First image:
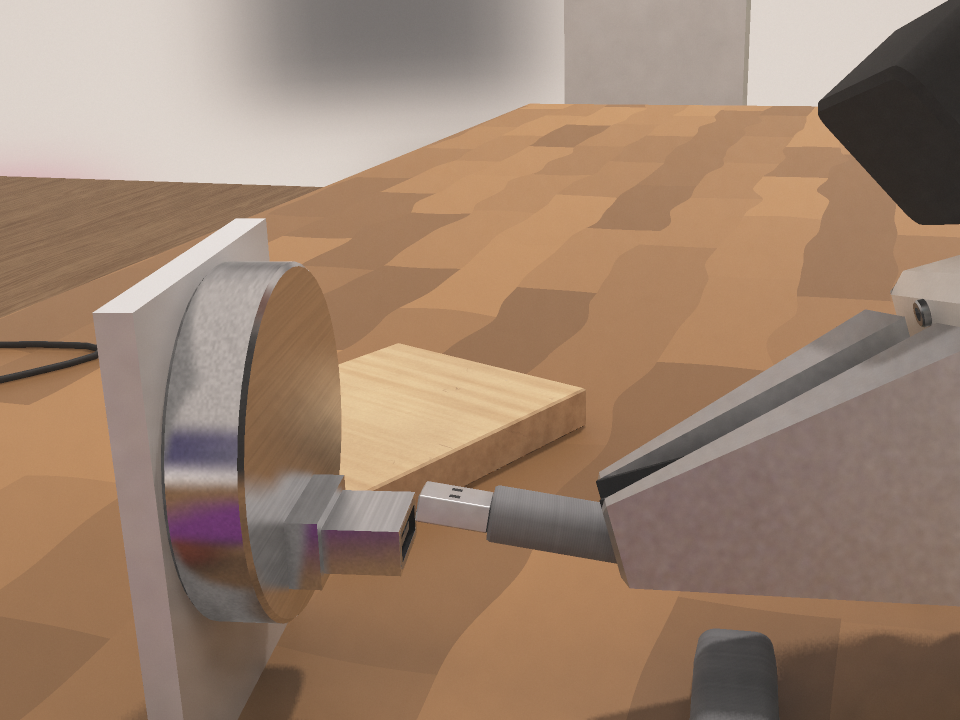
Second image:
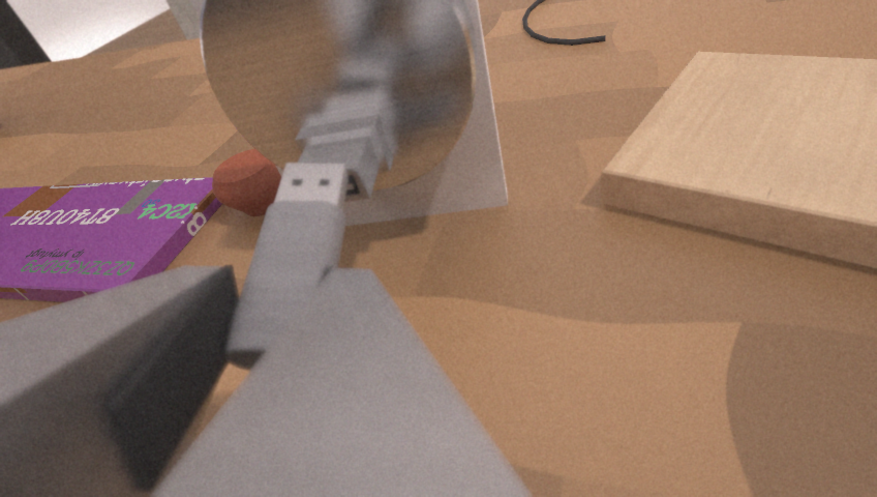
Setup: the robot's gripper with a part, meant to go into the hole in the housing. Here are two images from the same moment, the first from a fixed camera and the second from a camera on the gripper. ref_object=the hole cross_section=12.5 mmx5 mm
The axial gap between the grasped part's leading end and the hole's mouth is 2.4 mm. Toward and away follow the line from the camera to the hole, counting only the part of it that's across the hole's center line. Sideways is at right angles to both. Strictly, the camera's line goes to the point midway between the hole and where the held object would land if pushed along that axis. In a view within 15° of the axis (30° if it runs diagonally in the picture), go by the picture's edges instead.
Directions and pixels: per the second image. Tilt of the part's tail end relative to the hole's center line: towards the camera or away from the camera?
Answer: away
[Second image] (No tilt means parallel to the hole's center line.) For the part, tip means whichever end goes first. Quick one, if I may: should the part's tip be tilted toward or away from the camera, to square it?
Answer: Away
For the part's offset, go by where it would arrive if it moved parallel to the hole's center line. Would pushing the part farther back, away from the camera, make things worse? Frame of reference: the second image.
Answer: No
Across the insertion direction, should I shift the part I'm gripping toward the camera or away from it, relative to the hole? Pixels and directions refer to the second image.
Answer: I should shift it away from the camera.
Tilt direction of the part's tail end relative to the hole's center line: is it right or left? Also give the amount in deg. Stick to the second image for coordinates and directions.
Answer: right, 7.4 degrees
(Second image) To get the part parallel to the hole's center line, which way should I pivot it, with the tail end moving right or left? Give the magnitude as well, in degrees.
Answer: left, 7.4 degrees
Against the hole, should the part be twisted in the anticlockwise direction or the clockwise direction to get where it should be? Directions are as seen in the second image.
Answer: anticlockwise
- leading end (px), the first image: (420, 500)
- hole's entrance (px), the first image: (408, 532)
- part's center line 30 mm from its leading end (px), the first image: (597, 530)
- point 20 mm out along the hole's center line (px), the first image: (525, 536)
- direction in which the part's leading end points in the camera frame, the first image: [-0.99, -0.16, 0.04]
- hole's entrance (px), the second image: (330, 188)
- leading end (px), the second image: (317, 170)
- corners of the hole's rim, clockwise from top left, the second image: (298, 182), (353, 174), (360, 193), (308, 201)
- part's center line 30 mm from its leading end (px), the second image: (288, 294)
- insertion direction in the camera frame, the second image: [0.08, -0.68, 0.73]
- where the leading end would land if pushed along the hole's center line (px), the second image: (320, 164)
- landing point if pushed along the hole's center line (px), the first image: (406, 500)
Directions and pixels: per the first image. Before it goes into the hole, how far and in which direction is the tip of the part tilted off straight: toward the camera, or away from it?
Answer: 5.7° toward the camera
